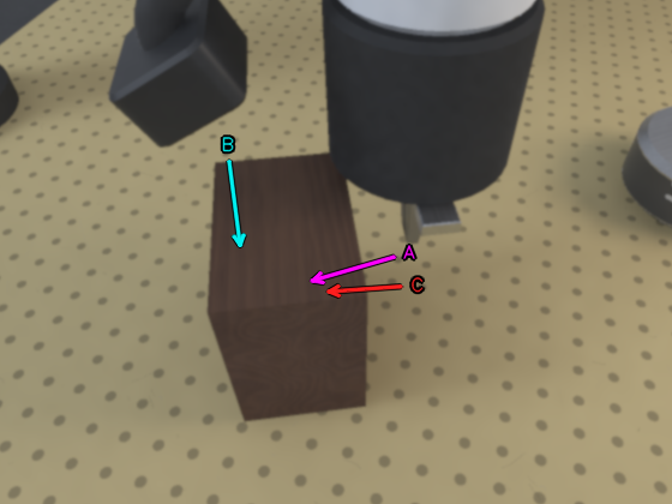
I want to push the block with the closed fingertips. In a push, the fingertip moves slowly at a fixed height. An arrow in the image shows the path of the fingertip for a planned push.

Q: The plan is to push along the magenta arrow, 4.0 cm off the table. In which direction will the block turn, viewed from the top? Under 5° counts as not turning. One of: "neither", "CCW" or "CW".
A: neither

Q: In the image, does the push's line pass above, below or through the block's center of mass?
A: Through it

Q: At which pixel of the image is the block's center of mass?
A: (292, 287)

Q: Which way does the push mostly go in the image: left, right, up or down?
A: left

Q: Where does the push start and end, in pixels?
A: From (394, 257) to (312, 280)
